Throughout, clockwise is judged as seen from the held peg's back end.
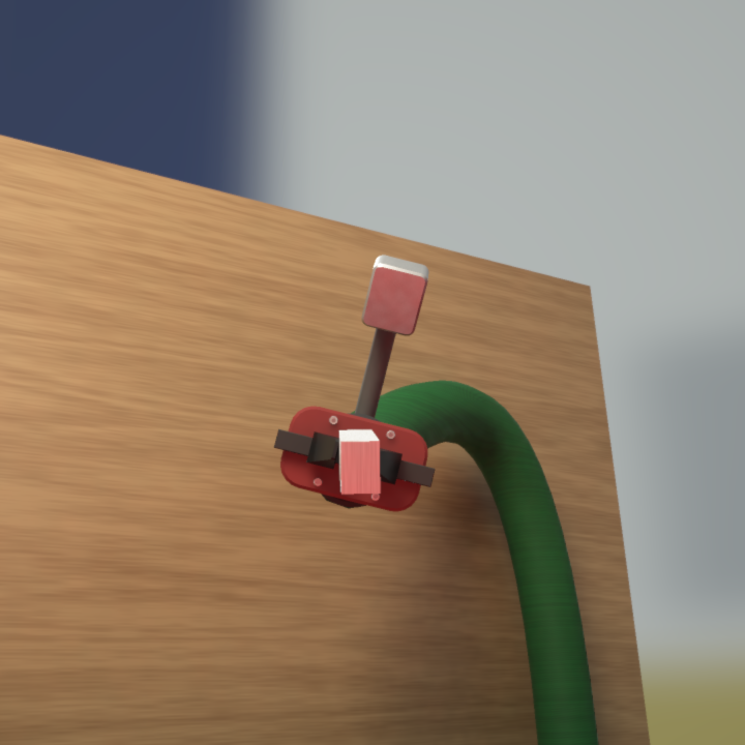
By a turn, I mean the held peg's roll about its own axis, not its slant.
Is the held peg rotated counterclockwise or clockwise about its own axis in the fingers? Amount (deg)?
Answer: Clockwise, 15 degrees

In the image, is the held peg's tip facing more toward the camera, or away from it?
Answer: Toward

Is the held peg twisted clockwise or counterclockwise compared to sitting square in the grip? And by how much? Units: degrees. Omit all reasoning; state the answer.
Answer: Clockwise, 15 degrees
